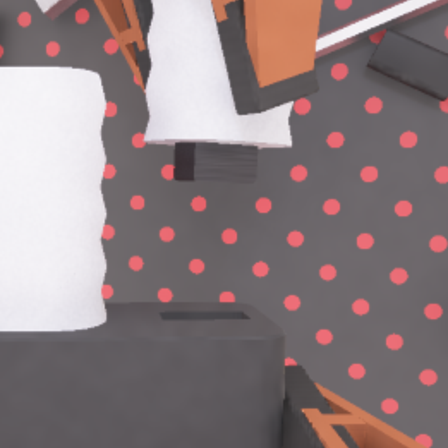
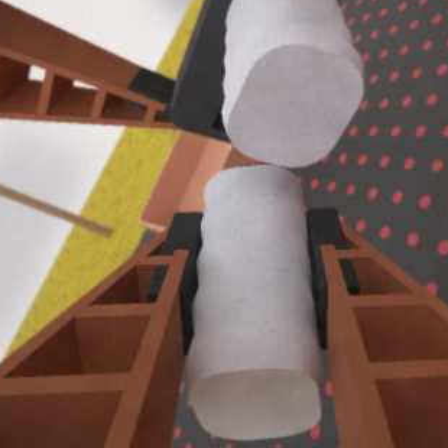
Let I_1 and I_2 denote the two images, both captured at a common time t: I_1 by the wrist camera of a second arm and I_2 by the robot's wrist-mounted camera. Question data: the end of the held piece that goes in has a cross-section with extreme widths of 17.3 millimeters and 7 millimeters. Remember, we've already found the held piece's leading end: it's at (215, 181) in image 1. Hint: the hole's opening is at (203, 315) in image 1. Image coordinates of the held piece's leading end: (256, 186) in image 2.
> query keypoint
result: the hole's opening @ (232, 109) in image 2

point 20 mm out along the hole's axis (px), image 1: (205, 219)
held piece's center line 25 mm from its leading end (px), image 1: (221, 62)
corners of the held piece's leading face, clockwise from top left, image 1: (175, 180), (233, 182), (253, 183), (194, 181)
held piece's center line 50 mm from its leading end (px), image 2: (257, 374)
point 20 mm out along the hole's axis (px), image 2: (232, 151)
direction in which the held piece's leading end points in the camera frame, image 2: [-0.05, -0.60, 0.80]
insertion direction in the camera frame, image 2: [-0.08, -0.58, 0.81]
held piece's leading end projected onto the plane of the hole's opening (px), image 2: (253, 125)
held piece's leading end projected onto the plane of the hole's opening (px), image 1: (212, 307)

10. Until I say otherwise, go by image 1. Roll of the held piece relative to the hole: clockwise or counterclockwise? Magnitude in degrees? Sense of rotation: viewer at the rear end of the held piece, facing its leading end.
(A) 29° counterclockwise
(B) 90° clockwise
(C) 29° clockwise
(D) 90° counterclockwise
A

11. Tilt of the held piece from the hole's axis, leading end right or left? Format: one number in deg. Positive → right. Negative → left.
-2

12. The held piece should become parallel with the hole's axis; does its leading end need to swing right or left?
right

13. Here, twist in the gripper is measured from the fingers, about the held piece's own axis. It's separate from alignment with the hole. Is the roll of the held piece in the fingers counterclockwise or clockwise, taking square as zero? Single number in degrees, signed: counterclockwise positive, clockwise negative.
+6

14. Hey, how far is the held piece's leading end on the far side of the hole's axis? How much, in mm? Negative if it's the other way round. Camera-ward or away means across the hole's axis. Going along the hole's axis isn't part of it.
+8.8

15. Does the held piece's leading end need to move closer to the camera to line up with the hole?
yes
